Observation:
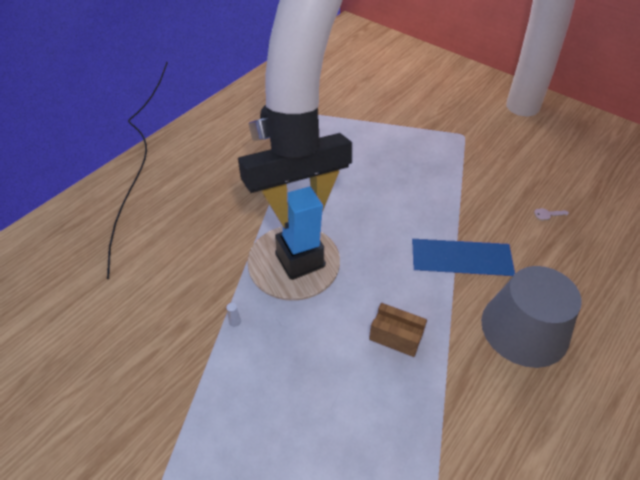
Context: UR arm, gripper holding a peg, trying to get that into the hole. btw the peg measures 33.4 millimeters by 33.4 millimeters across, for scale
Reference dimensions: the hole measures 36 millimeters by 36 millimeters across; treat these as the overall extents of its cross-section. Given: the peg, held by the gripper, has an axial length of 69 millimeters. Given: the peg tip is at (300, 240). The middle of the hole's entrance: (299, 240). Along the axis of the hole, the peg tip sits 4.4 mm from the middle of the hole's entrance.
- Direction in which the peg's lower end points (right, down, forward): [-0.04, 0.67, 0.74]
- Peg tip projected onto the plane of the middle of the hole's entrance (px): (300, 243)
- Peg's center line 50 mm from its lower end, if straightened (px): (299, 212)

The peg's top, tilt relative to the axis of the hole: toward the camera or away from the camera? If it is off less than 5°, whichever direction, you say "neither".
neither

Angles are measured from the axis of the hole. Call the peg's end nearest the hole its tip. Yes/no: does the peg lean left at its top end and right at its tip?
no

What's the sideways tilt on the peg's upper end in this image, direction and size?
Right, 3°

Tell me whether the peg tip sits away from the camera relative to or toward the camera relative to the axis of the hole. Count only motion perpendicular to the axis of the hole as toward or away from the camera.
Toward
